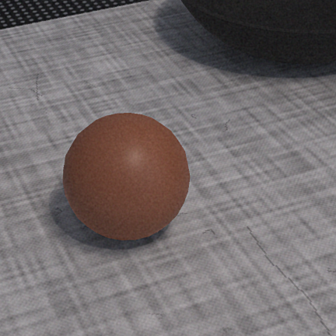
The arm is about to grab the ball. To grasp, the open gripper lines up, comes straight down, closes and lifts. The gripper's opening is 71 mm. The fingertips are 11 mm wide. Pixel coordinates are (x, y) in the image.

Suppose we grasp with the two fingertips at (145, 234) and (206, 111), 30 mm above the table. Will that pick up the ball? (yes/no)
no
